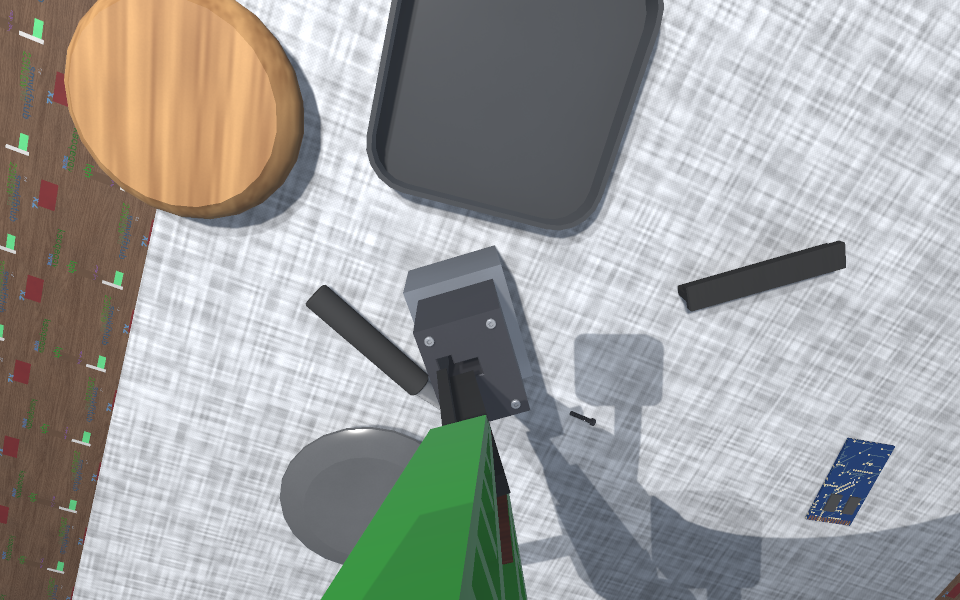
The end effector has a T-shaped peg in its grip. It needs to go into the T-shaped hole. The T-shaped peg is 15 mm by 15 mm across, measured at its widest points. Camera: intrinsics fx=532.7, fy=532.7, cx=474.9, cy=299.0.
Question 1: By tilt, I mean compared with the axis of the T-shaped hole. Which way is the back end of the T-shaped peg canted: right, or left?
It's canted right.
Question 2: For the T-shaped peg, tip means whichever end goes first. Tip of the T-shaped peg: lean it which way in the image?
Right
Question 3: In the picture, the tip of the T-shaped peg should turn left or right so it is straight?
right
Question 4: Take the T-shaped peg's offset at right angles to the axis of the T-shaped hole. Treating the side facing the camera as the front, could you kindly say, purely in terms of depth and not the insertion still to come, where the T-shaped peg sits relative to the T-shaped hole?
Behind it
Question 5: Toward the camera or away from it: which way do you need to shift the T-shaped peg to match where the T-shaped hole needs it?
Toward
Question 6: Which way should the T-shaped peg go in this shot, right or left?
It should go right.
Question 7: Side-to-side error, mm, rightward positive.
-1.6 mm
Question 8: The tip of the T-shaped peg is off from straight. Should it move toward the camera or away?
toward
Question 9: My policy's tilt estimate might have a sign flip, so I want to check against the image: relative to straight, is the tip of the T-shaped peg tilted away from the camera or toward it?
The tip is tilted away from the camera.
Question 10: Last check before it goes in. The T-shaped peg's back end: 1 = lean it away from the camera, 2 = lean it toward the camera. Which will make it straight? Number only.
1
